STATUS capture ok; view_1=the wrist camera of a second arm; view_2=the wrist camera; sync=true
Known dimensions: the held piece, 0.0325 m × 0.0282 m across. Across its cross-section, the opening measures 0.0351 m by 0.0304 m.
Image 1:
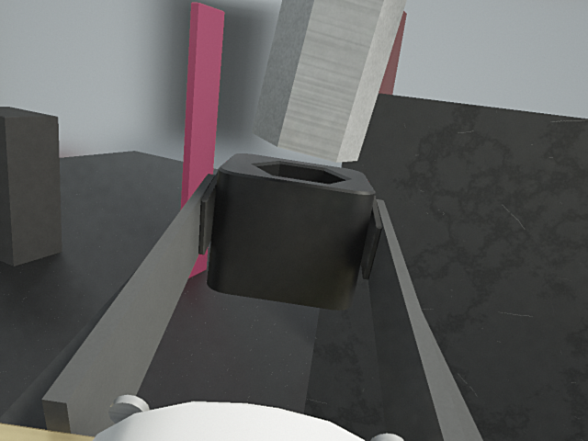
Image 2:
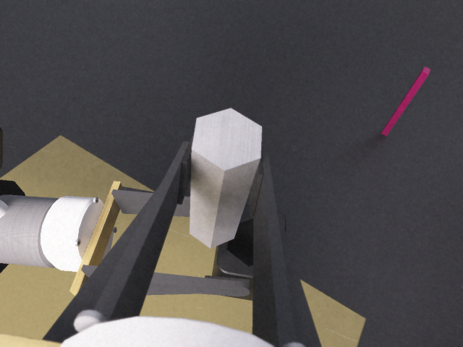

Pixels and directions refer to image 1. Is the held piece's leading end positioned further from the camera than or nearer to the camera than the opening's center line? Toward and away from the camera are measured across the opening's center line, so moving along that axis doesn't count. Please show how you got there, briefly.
Image 1: leading end at [304, 146], opening at [301, 171]
Image 2: leading end at [213, 224], opening at [251, 240]
Let g be the gap along the axis, d the offset away from image 1's camera, and s the offset to the right in image 1
s ≈ -0.1 mm
In image 1 it looks 7.3 mm out along the axis: 0.98 g + 0.17 d = 7.3
In image 2 it looks -26.4 mm across the axis (right is positive): 0.97 d + 0.26 s = -26.4
Solving: g = 12.2 mm, d = -27.2 mm
Final answer: Nearer
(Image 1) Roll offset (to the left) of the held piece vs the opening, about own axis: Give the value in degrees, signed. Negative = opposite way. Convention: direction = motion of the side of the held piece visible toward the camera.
-3
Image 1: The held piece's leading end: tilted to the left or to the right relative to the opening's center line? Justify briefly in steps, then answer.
Leading end at [304, 146]
30 mm back along its center line: [333, 41]
If it were straight, that would be at [321, 39]
The difference has a component of 12.1 px to the right
At about 3.61 px/mm, that's 12.1 / 3.61 = 3.4 mm
Its back end leans asin(3.4 / 30) = 7° that way, so its leading end points to the left
Final answer: Left
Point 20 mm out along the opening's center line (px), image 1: [310, 115]
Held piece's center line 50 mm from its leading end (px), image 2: [219, 186]
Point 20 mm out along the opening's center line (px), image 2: [257, 226]
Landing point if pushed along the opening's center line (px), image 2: [211, 233]
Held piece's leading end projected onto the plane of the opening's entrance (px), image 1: [298, 186]
